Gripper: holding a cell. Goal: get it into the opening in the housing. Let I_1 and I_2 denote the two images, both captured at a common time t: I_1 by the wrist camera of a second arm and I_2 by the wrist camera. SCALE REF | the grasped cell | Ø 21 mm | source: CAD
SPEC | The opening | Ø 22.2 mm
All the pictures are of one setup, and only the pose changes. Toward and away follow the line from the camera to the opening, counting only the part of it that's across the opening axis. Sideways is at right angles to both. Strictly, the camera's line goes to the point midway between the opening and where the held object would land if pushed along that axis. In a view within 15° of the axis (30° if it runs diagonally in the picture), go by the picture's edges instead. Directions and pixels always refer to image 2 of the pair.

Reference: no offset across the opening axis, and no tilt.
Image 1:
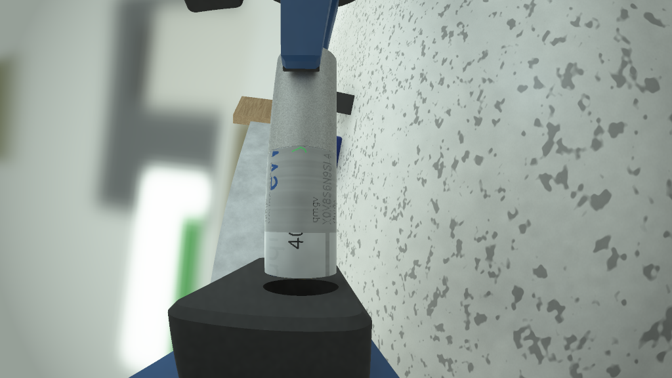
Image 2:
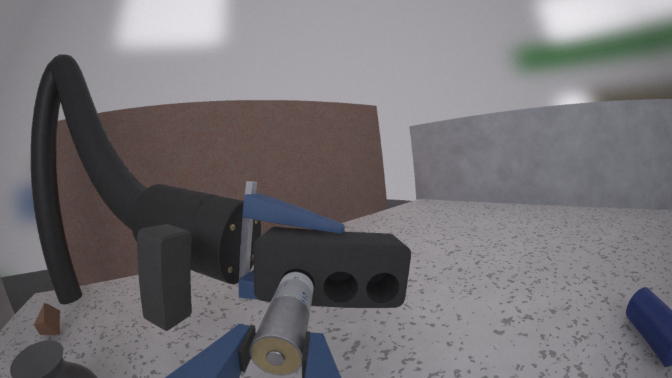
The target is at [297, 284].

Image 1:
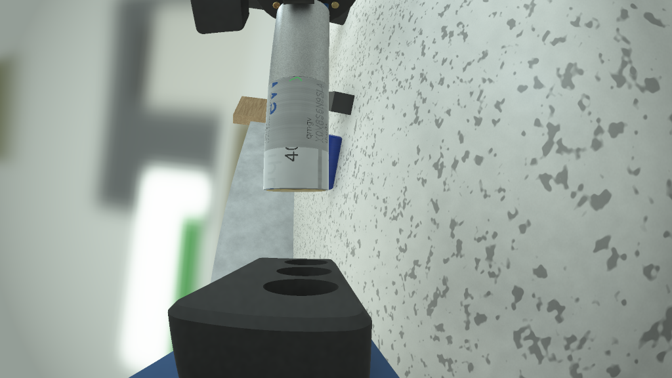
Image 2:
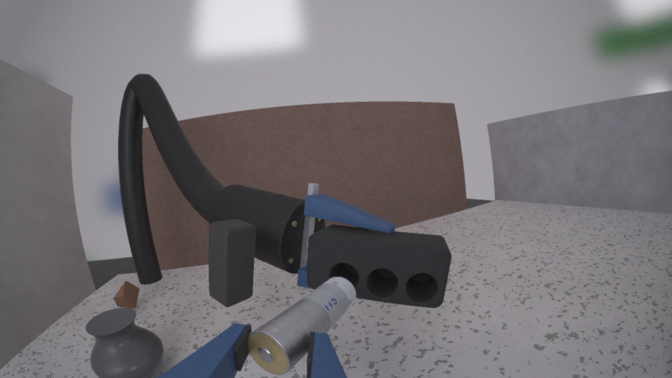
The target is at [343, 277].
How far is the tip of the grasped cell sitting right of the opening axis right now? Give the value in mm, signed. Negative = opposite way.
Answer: 6.2
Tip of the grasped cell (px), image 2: [339, 292]

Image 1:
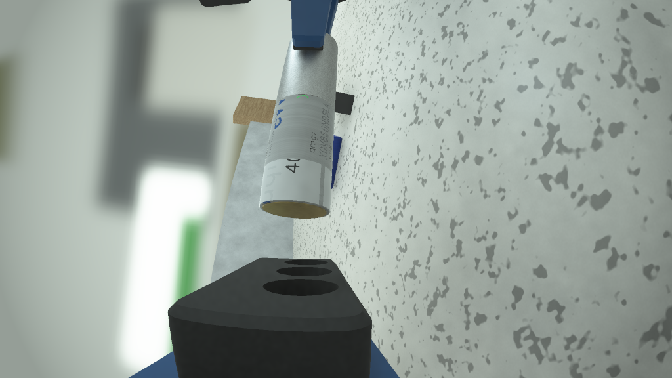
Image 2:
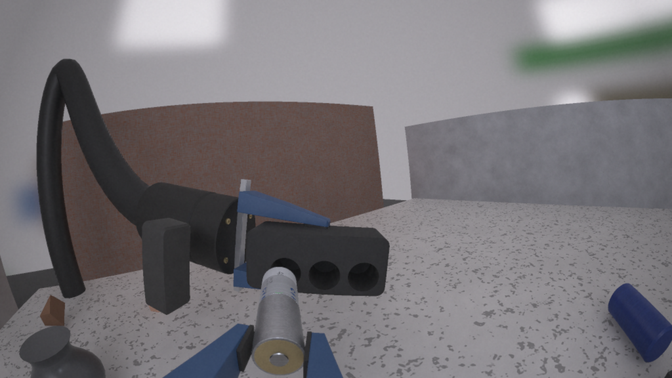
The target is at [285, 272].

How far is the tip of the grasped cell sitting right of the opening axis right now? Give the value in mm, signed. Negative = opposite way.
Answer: -0.8
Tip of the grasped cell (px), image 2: [279, 282]

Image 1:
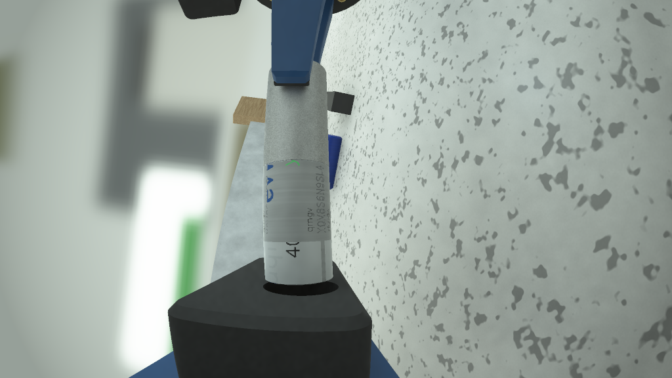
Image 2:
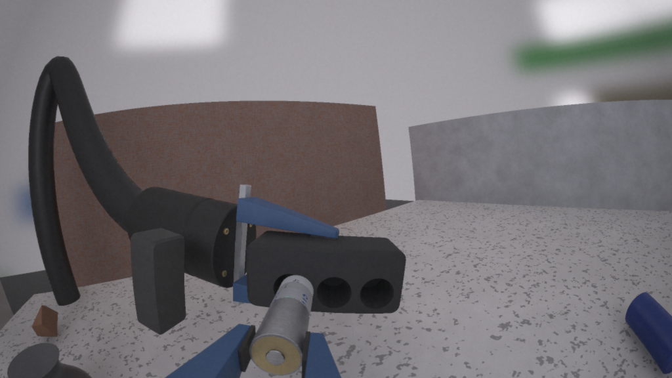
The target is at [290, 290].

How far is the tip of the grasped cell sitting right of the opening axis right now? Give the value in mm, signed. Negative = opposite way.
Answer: 3.9
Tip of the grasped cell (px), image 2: [296, 290]

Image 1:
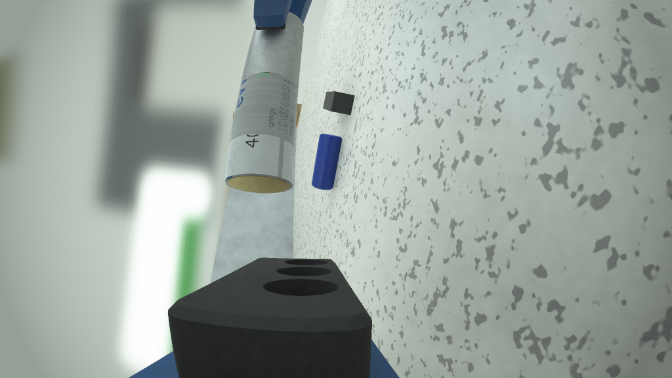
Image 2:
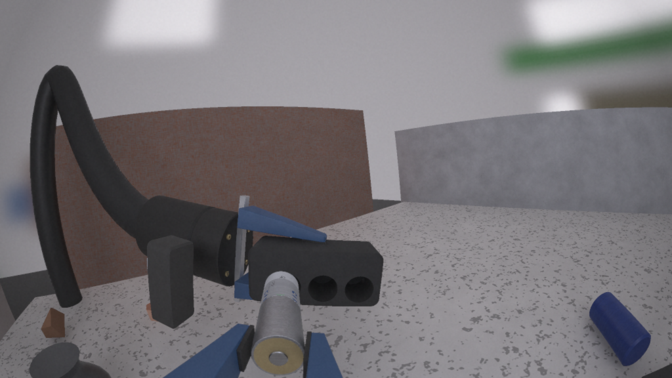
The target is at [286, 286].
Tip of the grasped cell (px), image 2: [281, 286]

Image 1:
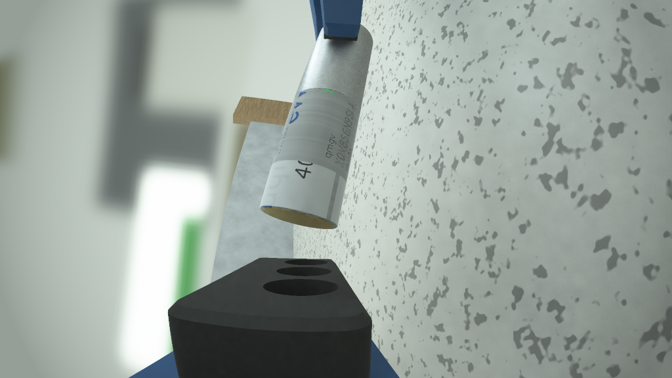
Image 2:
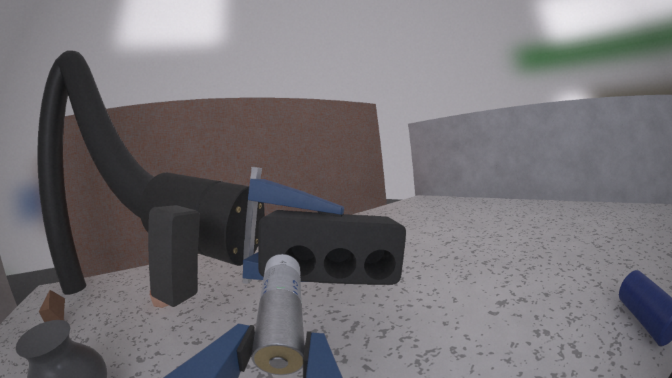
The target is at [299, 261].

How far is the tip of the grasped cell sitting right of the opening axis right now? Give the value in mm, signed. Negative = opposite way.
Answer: -7.7
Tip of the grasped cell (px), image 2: [282, 269]
